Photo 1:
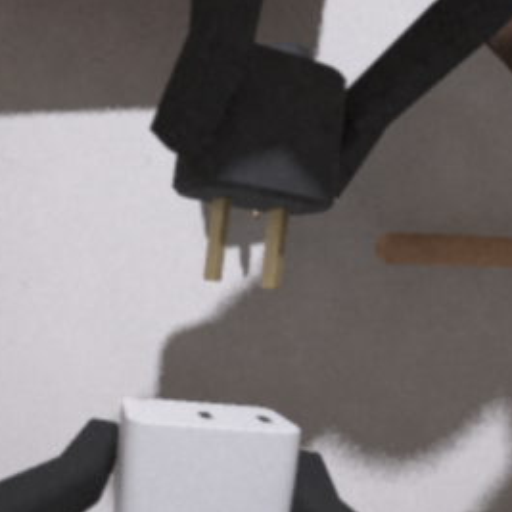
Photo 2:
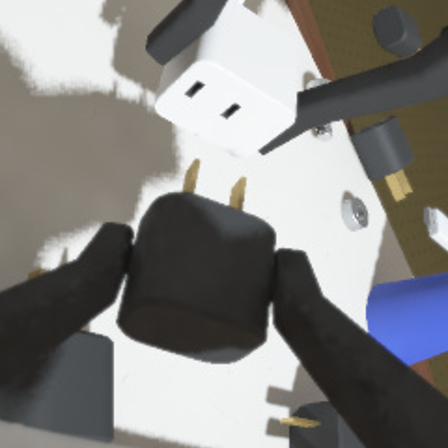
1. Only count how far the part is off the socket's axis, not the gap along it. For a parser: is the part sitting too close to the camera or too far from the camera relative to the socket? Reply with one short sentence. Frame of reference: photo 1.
It is too close to the camera.
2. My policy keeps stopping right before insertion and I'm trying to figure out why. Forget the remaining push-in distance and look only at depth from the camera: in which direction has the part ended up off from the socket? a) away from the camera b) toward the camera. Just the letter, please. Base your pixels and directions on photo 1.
b
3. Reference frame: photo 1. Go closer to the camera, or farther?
Farther.
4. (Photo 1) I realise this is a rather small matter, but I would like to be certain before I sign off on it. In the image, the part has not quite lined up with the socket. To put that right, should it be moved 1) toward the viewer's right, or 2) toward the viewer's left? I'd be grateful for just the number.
1
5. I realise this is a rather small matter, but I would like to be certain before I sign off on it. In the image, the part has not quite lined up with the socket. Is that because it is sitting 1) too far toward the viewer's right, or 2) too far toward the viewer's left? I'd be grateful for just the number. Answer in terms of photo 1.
2
